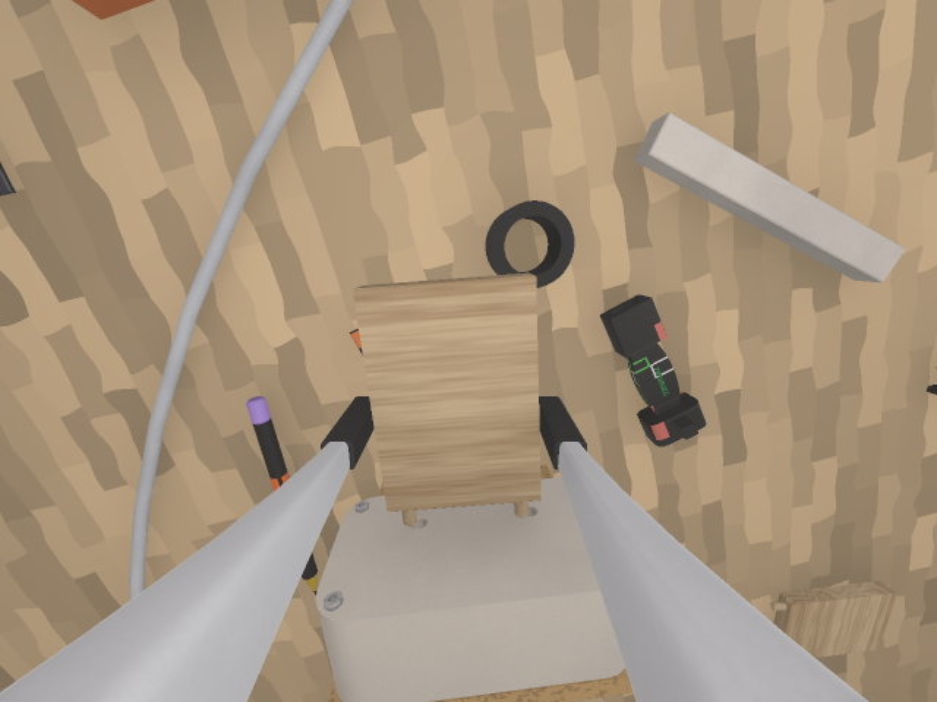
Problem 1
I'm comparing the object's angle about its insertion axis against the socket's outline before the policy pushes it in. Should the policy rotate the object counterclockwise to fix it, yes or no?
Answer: Yes.
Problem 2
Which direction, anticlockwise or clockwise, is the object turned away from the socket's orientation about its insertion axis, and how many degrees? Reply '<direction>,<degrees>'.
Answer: clockwise,3
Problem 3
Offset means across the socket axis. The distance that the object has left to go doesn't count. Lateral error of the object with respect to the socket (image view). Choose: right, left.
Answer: Left
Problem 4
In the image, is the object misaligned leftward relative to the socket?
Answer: Yes
